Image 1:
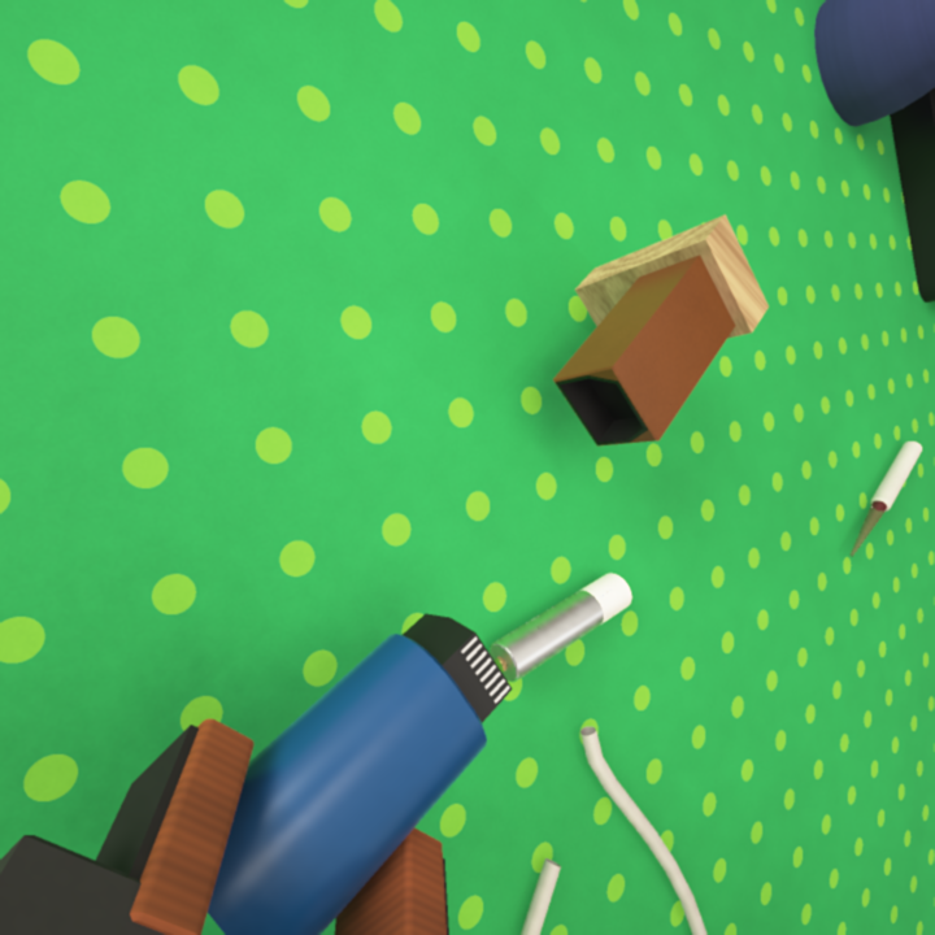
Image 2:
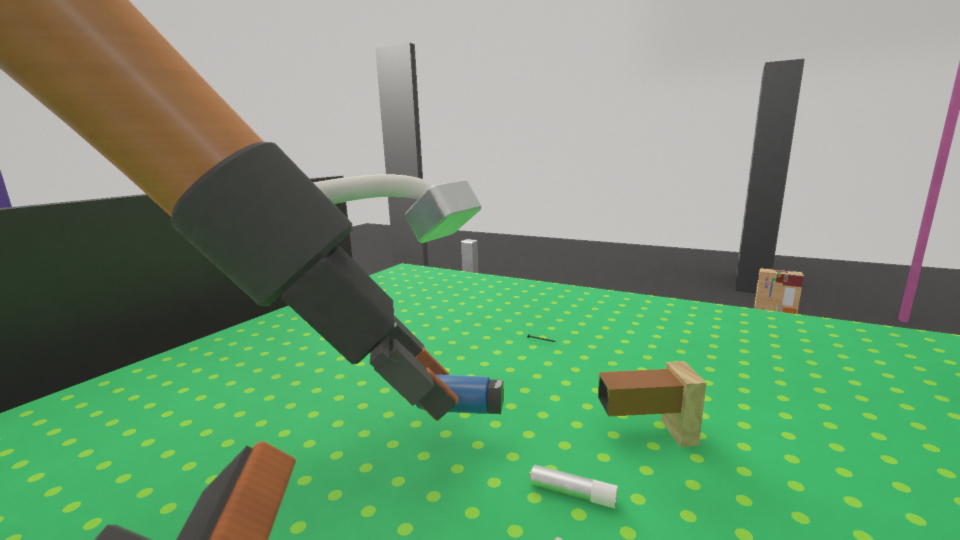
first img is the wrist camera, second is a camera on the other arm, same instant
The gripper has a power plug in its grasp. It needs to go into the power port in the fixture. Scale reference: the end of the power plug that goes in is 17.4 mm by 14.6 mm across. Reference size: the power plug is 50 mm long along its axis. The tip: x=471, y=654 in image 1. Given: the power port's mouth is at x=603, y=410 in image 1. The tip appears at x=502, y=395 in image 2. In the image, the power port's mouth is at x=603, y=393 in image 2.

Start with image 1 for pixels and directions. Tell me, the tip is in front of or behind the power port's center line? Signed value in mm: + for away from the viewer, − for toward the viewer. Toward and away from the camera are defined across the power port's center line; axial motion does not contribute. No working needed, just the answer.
-1.5
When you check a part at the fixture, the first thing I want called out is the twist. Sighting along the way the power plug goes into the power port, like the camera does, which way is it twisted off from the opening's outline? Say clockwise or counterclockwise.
counterclockwise
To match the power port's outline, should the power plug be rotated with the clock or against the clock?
with
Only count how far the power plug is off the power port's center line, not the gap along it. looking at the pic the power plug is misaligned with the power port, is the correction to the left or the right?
to the left
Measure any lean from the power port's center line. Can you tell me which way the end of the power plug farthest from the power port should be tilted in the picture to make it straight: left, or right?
Right
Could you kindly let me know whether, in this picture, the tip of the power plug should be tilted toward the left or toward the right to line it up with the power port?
The tip should be tilted toward the left.
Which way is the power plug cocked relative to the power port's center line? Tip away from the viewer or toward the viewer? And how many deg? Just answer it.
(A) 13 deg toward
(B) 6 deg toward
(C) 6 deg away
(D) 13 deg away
C
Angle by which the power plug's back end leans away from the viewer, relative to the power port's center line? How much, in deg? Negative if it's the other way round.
-6
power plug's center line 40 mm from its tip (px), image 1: x=281, y=847
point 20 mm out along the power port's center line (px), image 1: x=557, y=471
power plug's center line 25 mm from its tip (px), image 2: x=460, y=393
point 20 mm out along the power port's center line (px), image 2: x=570, y=395
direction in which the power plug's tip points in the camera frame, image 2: [0.99, 0.00, -0.15]
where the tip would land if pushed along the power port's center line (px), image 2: x=606, y=390
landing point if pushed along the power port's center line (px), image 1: x=633, y=425
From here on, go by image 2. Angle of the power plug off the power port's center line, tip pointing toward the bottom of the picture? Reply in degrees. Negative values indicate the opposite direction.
5
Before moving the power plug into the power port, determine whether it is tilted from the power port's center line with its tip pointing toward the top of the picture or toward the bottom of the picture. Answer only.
down
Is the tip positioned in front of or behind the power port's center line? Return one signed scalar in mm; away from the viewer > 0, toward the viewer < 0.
-7.2
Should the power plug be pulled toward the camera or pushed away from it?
pushed
